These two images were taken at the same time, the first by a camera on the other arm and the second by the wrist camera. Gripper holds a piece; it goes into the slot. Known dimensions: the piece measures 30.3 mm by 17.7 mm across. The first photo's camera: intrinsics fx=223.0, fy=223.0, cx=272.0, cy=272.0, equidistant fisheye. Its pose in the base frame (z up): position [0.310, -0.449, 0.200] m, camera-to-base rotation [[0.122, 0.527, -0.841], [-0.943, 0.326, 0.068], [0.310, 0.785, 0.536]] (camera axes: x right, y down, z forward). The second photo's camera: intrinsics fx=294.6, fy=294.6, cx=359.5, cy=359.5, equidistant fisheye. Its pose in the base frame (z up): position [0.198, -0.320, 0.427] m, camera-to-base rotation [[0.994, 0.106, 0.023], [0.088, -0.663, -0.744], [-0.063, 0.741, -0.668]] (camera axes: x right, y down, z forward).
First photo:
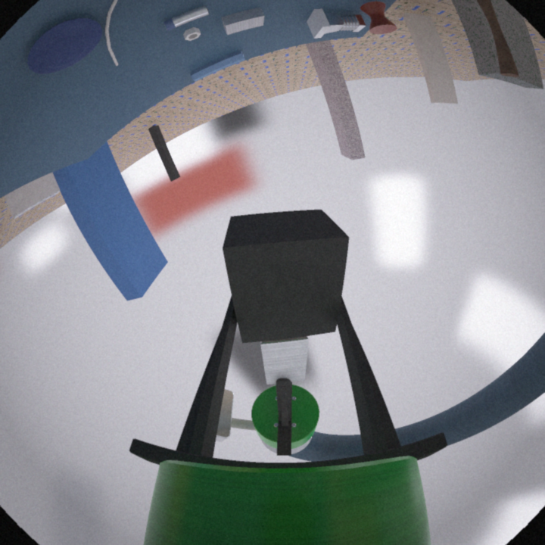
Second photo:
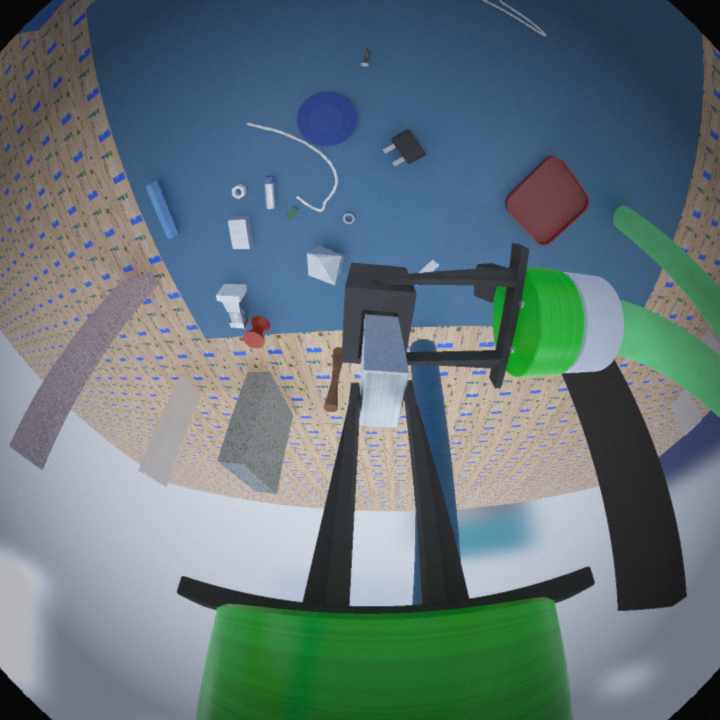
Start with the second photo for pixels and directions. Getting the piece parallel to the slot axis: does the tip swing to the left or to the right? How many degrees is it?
1° right
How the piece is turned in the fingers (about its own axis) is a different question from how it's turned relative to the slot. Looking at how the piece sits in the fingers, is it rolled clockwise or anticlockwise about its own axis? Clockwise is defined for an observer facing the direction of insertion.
Clockwise
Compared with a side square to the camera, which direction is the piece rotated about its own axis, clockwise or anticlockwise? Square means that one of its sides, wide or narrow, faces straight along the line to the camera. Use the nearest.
Clockwise
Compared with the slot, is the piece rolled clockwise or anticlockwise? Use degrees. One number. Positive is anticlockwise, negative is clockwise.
0
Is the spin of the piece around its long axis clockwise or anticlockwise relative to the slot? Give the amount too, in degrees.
0°
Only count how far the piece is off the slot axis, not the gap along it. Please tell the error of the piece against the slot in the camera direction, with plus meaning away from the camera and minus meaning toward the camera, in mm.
-6 mm
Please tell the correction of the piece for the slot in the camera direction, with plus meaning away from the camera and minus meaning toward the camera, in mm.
+6 mm
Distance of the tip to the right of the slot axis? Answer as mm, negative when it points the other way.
+1
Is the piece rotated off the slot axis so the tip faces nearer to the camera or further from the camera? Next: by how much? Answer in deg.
0°
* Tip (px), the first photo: (283, 331)
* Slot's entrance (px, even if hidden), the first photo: (292, 313)
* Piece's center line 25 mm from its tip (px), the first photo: (283, 354)
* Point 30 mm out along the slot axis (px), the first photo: (292, 344)
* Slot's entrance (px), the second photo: (377, 336)
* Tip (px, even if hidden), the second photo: (378, 339)
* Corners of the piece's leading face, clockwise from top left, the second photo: (366, 315), (396, 317), (390, 362), (362, 360)
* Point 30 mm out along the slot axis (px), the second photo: (378, 364)
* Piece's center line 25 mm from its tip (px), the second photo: (380, 364)
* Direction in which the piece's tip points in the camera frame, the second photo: [0.03, -0.55, 0.84]
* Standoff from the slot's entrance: 15 mm
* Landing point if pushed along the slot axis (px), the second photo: (378, 327)
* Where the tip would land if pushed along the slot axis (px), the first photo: (282, 314)
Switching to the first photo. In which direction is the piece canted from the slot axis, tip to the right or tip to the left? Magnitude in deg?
0°
